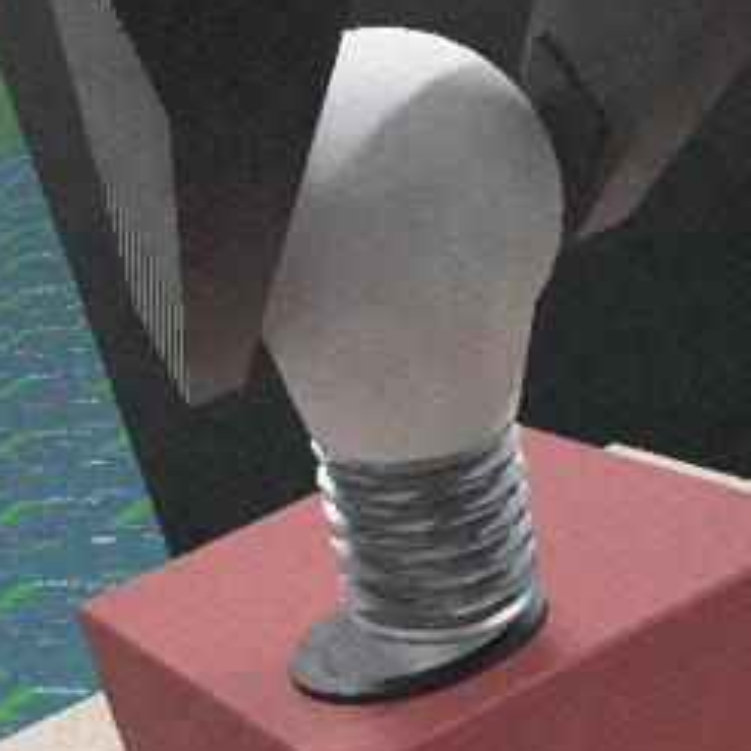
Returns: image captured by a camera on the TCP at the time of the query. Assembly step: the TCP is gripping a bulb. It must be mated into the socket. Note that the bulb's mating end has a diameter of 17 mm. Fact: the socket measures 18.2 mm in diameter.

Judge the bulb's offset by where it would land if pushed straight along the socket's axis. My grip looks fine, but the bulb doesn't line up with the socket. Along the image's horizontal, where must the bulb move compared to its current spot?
To the left of it.
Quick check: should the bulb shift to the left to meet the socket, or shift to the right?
It should shift to the left.
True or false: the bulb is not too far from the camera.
True
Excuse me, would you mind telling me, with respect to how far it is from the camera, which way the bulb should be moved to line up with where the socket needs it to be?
Farther from the camera
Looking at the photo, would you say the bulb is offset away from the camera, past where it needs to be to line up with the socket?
No
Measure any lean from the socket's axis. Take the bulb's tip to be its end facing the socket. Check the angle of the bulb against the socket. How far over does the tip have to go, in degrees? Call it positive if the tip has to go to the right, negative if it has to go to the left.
+8°
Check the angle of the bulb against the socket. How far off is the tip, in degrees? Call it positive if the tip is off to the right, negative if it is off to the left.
-8°
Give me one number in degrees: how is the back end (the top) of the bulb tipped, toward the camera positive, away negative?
+8°
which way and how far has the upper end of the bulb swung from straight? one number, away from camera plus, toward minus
-8°
